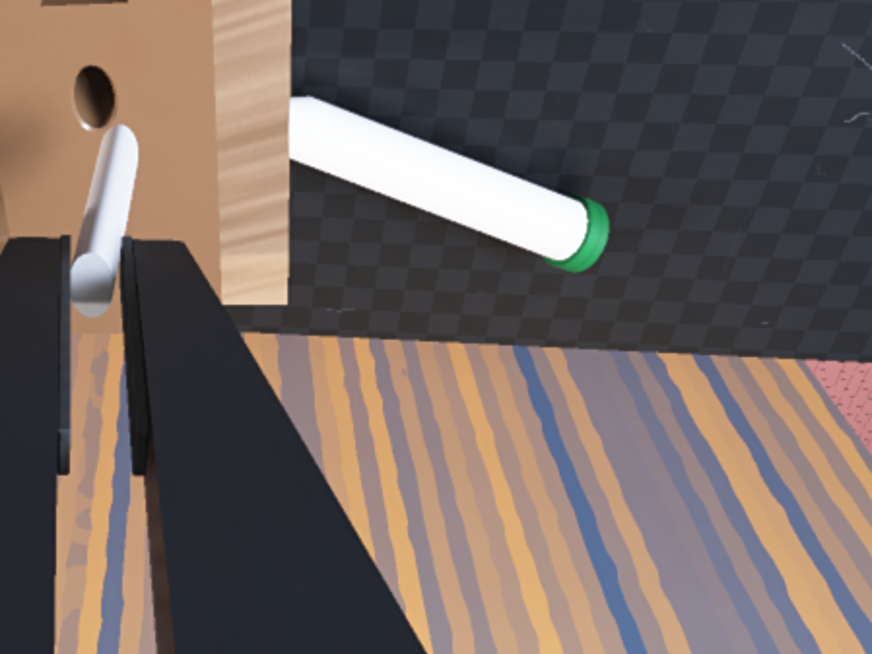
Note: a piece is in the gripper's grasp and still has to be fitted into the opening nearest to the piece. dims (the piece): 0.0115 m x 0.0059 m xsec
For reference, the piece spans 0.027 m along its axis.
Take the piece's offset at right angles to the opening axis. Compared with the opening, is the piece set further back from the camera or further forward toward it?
Further forward
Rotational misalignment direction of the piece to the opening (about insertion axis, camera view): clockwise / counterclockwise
clockwise
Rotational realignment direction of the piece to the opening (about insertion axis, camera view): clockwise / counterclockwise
counterclockwise
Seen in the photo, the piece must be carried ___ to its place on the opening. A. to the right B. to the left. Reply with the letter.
B
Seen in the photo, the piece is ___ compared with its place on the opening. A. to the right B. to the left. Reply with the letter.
A
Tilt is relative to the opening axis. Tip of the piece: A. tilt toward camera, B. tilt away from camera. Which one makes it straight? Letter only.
B
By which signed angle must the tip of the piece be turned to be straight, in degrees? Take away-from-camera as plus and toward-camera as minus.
+3°
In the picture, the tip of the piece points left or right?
right
